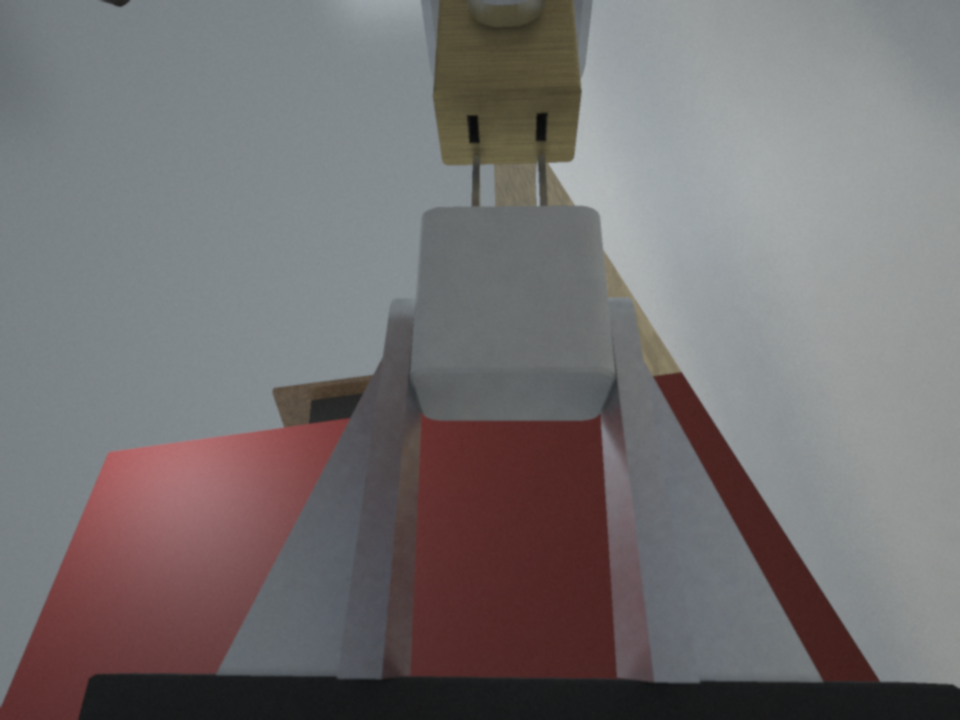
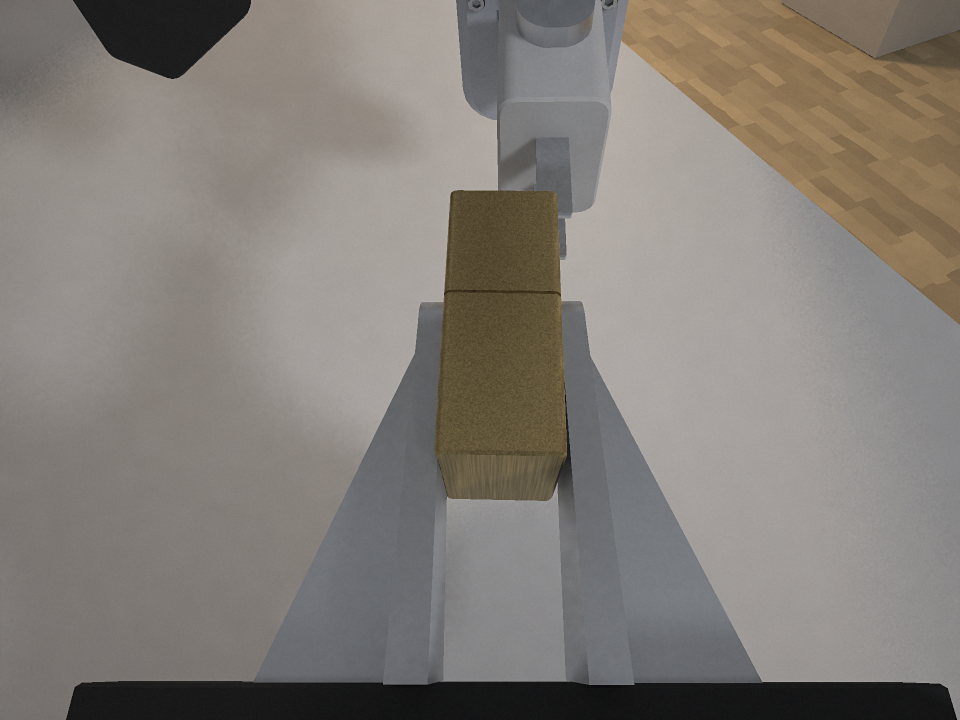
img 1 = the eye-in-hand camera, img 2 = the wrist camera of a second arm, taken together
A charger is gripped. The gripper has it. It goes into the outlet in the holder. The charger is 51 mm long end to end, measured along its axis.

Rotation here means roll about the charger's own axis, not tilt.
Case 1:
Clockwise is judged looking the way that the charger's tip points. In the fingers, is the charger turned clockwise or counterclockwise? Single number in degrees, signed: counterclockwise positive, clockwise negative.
0
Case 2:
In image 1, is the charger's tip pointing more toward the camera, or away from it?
Away
